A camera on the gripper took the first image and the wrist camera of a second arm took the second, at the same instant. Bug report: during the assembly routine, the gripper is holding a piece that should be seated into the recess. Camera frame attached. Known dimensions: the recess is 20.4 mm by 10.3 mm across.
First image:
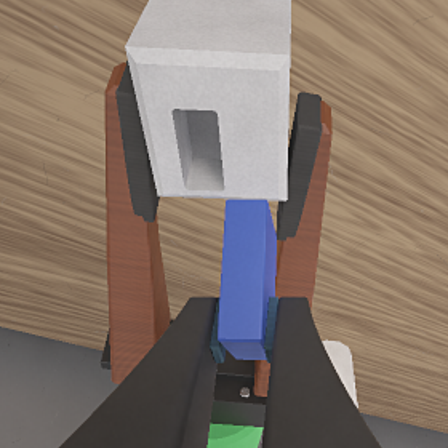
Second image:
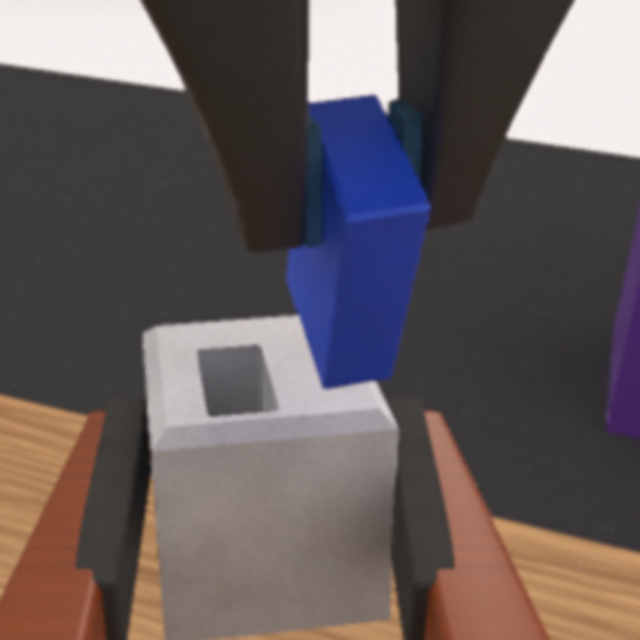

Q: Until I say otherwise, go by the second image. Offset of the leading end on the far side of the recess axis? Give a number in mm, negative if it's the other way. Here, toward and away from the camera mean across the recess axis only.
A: -7.4

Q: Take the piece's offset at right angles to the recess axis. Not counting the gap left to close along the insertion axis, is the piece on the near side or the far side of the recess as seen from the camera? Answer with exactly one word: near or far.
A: near

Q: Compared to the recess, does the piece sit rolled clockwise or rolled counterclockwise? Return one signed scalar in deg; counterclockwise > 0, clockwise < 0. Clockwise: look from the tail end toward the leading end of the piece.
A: 6

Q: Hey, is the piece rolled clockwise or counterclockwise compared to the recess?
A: Counterclockwise

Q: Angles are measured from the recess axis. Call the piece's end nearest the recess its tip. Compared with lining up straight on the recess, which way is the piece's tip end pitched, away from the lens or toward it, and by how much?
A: Away from the lens, 26°

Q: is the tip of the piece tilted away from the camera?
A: yes

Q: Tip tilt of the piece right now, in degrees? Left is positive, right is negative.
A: +3°

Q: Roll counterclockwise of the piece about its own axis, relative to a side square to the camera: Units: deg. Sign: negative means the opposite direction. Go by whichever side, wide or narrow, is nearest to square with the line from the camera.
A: 23

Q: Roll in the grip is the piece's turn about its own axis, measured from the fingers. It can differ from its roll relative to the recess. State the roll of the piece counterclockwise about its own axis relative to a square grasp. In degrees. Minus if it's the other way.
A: 0

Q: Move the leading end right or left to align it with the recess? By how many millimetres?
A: 14.5 mm left

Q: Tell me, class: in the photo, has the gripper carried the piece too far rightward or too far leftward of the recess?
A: It has carried it too far rightward.

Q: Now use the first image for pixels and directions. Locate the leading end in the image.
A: (253, 219)

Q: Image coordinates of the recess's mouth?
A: (200, 153)

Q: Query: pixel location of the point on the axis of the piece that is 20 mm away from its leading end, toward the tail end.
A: (249, 297)

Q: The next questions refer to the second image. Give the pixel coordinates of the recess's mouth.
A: (235, 378)

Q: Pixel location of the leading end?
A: (337, 327)

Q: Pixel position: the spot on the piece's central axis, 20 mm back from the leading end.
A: (352, 228)

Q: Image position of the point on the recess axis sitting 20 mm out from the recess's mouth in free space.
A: (232, 254)

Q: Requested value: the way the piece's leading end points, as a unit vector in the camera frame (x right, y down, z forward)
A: [-0.04, 0.66, 0.75]

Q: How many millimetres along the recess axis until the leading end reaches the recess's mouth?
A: 12.0 mm

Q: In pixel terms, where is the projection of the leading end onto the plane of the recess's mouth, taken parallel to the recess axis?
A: (335, 403)

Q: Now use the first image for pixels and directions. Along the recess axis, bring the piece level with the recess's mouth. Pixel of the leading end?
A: (255, 190)

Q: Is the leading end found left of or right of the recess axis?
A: Right
